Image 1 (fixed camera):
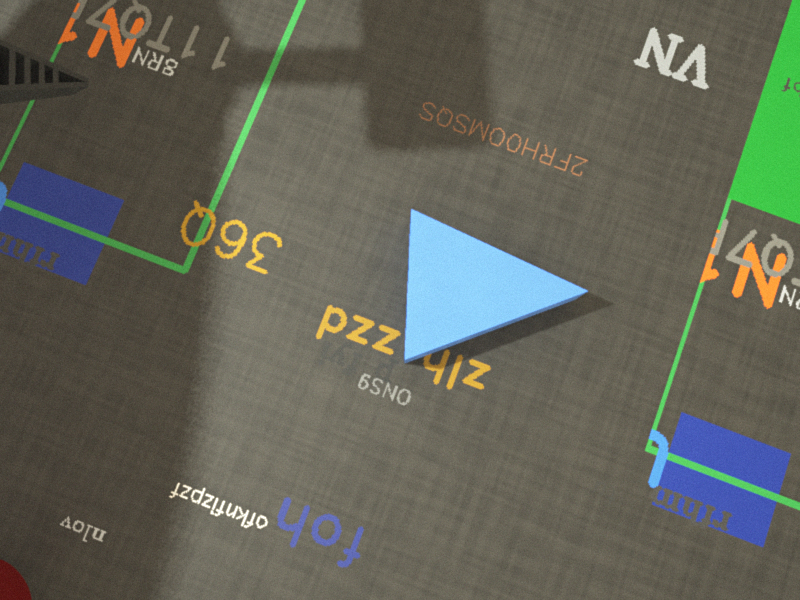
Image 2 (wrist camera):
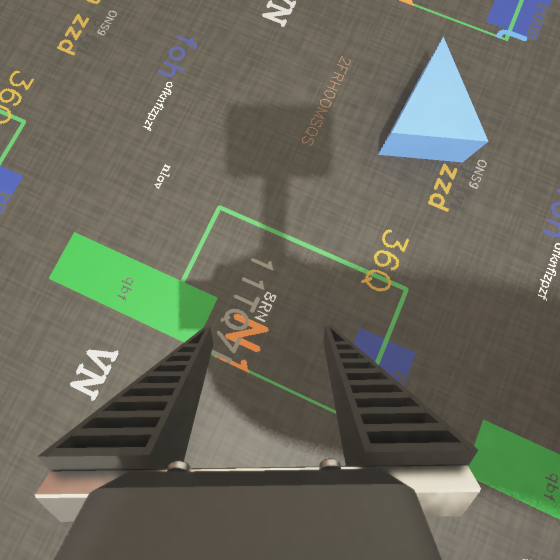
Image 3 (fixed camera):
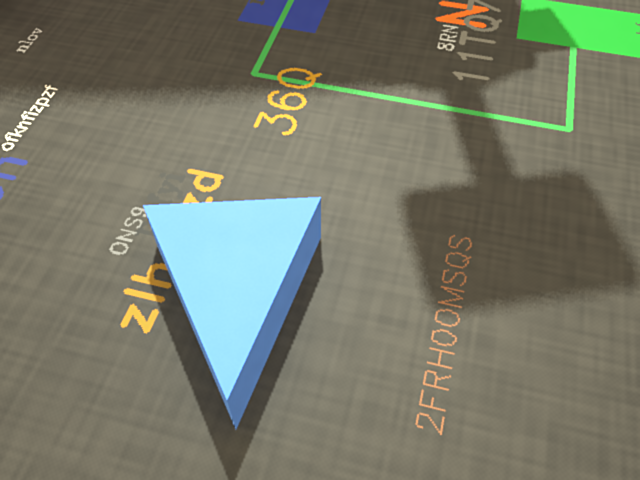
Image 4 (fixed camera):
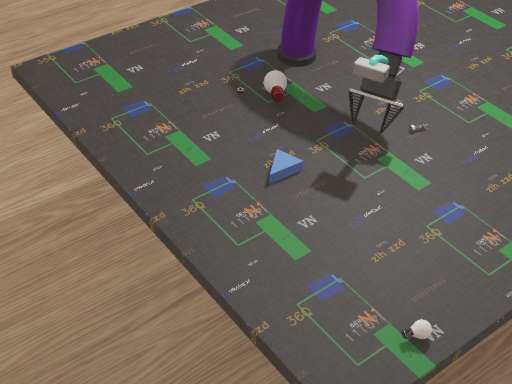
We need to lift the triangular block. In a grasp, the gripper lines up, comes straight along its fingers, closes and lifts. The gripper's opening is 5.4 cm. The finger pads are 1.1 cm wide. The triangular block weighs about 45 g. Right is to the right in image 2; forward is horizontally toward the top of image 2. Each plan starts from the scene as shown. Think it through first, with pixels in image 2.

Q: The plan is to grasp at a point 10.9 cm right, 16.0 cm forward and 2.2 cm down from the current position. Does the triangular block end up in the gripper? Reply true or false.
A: Open fingertips: [400, 76] and [485, 74]
Their height above the table: 2.5 cm
Way in: clear.
The fingers overlap it by 0.1 cm from their tips.
They meet a corner or a slope.
That's too steep for friction to hold.
Answer: false

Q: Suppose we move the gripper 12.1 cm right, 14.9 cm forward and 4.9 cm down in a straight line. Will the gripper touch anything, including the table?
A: Path of the gripper's tip: [267, 334] to [436, 121]
Height above the table: 4.8 cm to -0.1 cm
After 15.1 cm, a finger hits the triangular block at [455, 148].
Answer: Yes.
